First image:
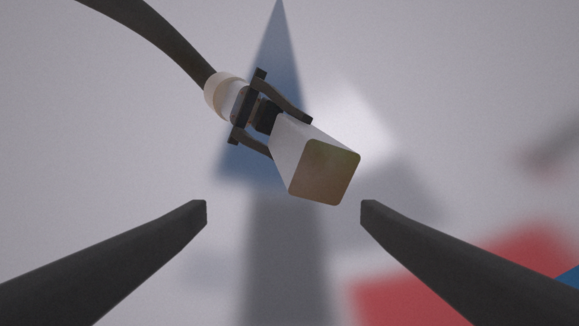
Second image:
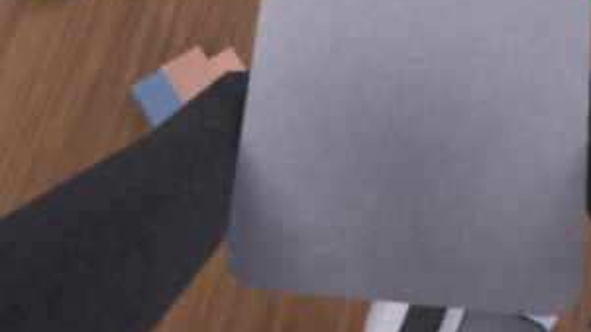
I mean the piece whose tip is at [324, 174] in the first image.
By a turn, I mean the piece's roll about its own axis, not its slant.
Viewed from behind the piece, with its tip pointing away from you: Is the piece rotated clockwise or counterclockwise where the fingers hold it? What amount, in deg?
5° clockwise
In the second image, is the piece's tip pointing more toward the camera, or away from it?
Away
